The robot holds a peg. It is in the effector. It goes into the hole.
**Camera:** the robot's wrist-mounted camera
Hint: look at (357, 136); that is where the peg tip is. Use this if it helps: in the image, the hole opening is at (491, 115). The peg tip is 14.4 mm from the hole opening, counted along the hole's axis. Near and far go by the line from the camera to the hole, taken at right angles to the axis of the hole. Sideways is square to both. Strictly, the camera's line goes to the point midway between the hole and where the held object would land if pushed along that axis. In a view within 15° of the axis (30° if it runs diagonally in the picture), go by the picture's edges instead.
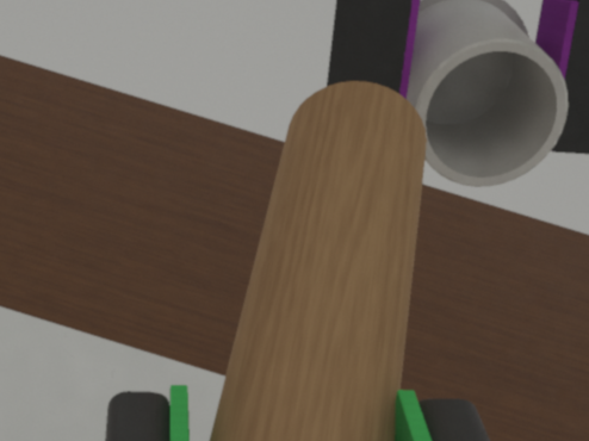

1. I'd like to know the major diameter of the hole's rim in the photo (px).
138 px

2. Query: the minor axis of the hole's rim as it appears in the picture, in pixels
118 px

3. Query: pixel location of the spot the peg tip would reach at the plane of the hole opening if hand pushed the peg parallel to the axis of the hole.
(343, 105)

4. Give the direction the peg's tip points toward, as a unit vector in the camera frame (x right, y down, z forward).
[0.23, -0.70, 0.68]

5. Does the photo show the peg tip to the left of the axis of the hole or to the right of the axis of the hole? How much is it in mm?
left, 17.3 mm

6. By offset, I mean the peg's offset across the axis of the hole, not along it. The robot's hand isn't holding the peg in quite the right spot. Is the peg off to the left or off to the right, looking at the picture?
It's off to the left.

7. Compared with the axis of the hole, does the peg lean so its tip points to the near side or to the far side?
near side

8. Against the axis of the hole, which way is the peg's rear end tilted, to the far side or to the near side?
far side

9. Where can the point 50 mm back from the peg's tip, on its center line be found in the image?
(312, 380)

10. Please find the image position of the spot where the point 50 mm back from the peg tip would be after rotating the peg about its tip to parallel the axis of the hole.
(422, 289)

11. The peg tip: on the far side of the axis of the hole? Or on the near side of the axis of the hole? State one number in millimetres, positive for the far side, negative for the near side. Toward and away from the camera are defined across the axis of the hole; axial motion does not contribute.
-14.0

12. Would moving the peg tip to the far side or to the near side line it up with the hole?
far side

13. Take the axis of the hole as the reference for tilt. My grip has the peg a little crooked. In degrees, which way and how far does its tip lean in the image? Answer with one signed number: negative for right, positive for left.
-18°

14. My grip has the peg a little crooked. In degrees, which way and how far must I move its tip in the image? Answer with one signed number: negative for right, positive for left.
18°
